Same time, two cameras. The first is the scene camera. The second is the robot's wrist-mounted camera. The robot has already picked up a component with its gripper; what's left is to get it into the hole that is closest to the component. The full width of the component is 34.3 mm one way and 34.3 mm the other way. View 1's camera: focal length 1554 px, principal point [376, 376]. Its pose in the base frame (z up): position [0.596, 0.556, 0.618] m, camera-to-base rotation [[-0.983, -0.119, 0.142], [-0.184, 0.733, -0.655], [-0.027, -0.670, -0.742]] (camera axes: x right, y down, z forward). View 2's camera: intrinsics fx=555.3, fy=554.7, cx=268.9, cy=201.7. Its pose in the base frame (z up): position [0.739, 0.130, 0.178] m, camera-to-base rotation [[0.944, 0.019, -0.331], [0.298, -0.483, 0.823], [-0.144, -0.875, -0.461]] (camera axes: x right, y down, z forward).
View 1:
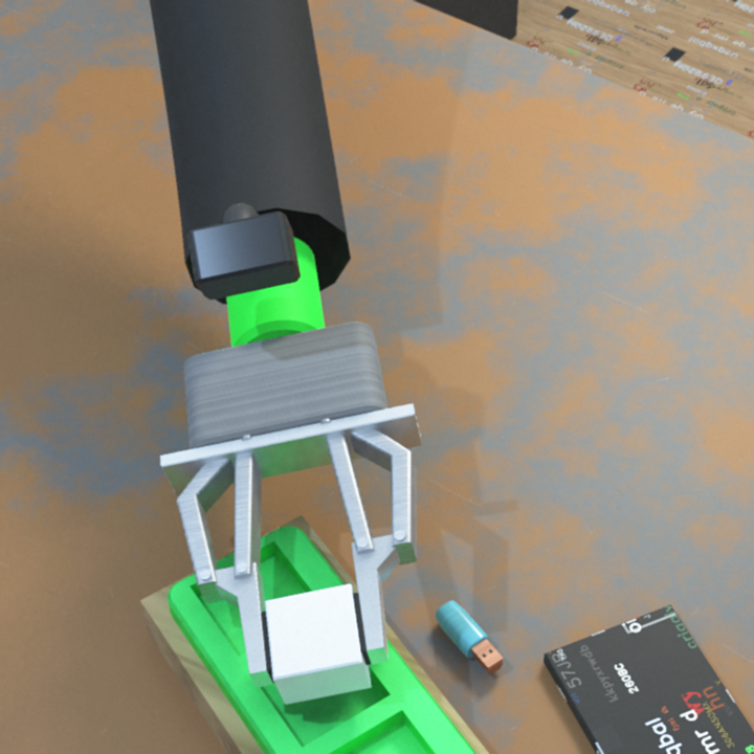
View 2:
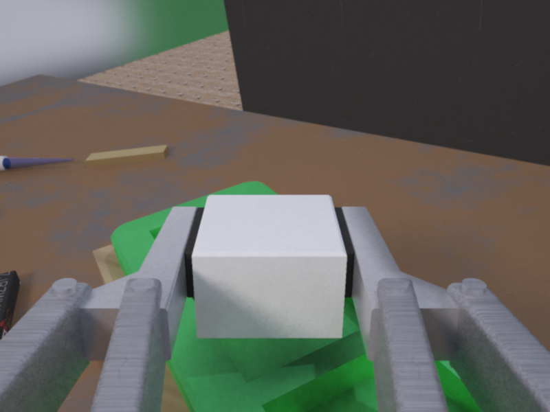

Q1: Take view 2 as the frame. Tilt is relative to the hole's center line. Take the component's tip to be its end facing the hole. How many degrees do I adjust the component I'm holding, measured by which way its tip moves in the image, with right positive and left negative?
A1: 9°

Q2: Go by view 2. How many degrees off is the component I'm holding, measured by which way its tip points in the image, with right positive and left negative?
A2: -9°

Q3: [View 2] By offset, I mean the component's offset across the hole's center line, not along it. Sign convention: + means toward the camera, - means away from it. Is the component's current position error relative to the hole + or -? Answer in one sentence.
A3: The error is +.

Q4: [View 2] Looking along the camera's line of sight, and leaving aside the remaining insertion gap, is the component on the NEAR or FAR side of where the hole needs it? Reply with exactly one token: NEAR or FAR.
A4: NEAR

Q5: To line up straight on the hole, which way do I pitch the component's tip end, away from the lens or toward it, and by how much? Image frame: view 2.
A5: Away from the lens, 4°

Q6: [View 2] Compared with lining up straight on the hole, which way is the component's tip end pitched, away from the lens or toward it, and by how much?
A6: Toward the lens, 4°

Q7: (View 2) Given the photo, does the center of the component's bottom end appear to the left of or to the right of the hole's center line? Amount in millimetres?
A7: 3 mm left

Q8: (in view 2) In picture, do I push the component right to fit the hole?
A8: Yes

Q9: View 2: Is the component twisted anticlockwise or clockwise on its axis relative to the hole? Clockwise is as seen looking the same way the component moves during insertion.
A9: Clockwise

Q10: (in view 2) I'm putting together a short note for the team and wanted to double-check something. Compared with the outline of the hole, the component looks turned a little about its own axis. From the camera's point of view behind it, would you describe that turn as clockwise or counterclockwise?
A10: Clockwise

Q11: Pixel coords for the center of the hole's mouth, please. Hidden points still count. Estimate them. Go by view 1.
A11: [319, 682]

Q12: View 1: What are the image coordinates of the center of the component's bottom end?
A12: [323, 657]

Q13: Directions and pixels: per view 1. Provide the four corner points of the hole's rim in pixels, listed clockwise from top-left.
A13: [248, 670], [335, 621], [390, 694], [301, 747]

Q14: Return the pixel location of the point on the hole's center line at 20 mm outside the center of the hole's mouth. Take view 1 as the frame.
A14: [316, 655]

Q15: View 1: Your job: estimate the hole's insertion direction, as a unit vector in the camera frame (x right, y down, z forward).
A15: [0.03, 0.67, 0.74]

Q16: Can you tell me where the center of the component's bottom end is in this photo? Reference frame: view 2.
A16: [269, 300]

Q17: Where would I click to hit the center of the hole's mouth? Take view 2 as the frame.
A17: [283, 306]

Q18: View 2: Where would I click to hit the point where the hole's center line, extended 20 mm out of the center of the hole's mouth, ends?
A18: [273, 246]

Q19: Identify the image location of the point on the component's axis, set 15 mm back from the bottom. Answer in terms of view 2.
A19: [269, 250]

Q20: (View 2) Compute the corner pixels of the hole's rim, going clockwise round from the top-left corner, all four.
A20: [191, 296], [309, 249], [387, 316], [247, 383]

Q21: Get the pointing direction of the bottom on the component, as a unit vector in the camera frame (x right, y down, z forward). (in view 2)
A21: [0.00, 0.92, 0.39]

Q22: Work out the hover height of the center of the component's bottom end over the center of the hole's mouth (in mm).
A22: 7

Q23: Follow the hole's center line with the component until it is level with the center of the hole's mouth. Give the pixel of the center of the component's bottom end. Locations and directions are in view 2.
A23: [273, 322]

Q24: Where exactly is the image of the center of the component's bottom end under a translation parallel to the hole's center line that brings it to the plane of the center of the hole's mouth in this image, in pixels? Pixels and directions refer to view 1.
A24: [324, 667]
